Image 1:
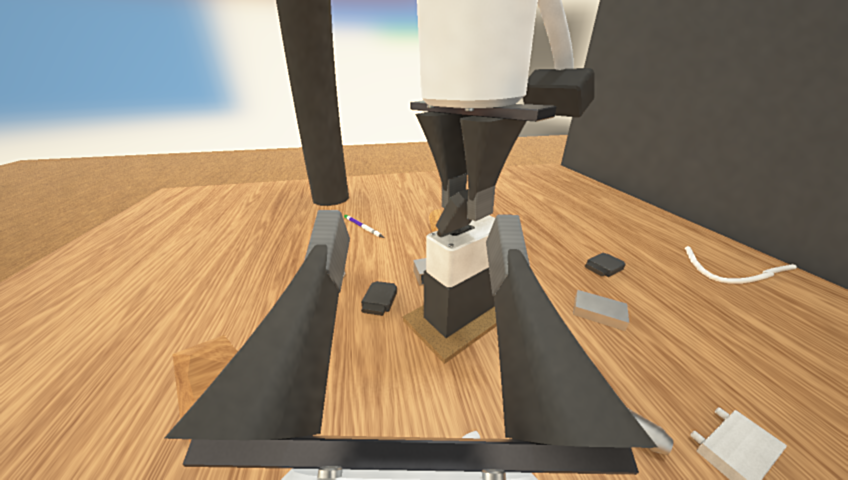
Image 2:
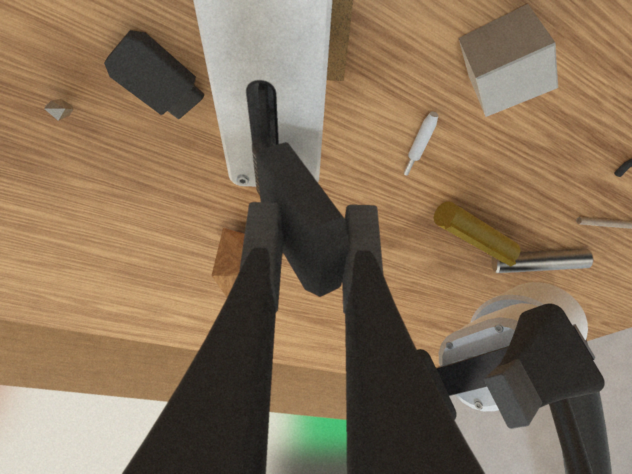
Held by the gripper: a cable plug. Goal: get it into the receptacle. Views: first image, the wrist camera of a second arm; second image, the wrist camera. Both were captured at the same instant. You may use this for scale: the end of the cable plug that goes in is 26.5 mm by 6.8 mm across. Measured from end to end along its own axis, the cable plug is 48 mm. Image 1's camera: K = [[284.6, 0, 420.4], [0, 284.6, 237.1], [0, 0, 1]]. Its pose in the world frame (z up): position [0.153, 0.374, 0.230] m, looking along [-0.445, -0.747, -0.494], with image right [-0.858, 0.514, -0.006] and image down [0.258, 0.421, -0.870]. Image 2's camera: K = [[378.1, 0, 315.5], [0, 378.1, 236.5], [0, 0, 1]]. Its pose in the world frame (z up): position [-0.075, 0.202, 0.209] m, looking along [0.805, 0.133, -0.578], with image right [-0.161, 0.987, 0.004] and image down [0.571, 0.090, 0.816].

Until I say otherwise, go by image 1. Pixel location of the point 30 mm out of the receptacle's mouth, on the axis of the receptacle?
[464, 199]
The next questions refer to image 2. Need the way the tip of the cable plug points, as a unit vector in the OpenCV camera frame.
[-0.48, -0.72, 0.49]
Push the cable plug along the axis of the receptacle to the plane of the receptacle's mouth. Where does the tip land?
[263, 158]
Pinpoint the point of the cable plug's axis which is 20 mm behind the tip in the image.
[288, 205]
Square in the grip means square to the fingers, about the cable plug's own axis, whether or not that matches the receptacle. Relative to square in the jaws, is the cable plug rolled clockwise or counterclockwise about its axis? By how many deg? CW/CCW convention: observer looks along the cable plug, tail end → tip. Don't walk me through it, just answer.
2° clockwise
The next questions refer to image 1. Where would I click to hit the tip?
[448, 231]
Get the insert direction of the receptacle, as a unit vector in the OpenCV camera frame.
[0.01, 0.87, 0.49]
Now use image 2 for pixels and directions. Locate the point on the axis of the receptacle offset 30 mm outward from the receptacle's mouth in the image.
[255, 190]
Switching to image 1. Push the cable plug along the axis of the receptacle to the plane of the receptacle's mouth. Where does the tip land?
[448, 235]
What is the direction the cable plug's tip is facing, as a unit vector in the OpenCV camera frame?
[-0.29, 0.58, 0.76]
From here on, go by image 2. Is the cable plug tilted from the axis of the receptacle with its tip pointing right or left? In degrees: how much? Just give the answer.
28° left
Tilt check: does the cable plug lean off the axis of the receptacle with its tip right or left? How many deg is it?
28° left
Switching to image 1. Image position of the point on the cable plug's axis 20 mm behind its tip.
[457, 216]
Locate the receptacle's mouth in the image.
[462, 230]
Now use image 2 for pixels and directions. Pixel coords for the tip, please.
[262, 166]
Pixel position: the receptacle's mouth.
[263, 121]
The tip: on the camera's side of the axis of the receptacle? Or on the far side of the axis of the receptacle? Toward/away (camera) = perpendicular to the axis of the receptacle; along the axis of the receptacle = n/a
Far side
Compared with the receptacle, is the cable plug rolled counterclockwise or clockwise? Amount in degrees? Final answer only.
1° clockwise
